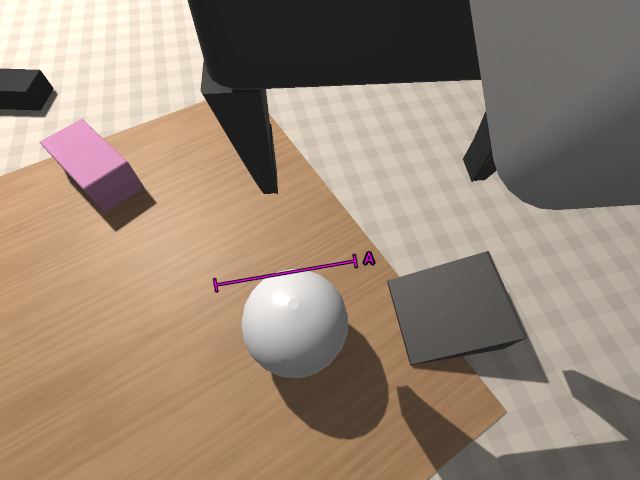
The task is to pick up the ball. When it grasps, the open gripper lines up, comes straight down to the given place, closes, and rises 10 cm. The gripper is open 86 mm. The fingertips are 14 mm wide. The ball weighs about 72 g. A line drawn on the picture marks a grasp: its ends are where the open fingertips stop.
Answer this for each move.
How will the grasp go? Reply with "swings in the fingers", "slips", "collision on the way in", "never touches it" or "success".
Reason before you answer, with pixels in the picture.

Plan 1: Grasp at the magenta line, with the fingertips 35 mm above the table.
Open fingertips: (215, 285) and (355, 261)
Way in: clear.
The fingers overlap it by 15 mm from their tips.
They meet a corner or a slope.
That's too steep for friction to hold.
Answer: slips
